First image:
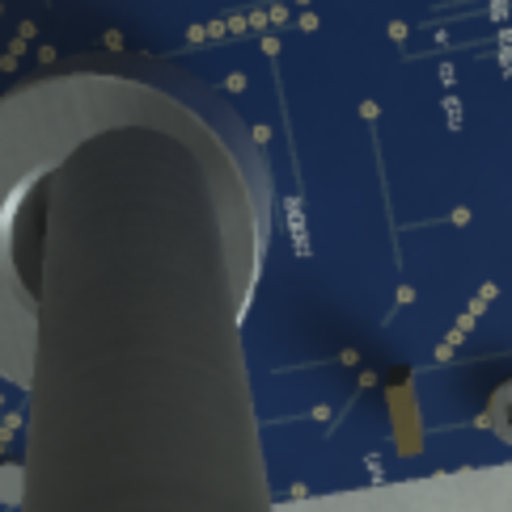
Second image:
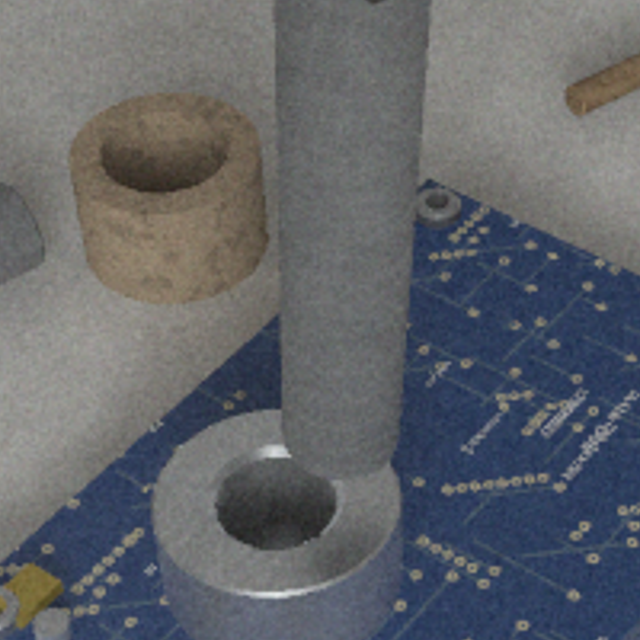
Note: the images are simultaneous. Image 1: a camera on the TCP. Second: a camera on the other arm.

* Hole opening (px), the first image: (89, 246)
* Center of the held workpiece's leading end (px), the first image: (131, 208)
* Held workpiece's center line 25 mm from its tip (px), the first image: (136, 313)
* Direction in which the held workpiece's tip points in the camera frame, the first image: [0.00, -0.46, 0.89]
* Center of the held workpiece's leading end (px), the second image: (340, 431)
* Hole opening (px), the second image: (275, 497)
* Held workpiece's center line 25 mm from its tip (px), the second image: (344, 292)
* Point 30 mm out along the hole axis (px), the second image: (257, 308)
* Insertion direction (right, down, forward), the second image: [0.03, 0.64, 0.76]
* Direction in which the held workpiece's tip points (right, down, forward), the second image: [-0.02, 0.51, 0.86]
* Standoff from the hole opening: 1.13 cm
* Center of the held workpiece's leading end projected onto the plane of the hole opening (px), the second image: (344, 497)
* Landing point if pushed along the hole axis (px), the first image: (150, 178)
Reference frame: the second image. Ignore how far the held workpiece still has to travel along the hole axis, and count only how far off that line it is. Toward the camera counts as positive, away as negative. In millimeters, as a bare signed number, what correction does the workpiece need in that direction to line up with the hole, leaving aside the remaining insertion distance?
-0.9
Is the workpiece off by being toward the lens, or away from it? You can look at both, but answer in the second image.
Toward the lens, 0.9 mm.
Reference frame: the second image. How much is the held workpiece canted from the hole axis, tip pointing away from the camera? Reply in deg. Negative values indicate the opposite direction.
9
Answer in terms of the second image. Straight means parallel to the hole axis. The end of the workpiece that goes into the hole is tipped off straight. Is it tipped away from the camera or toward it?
away
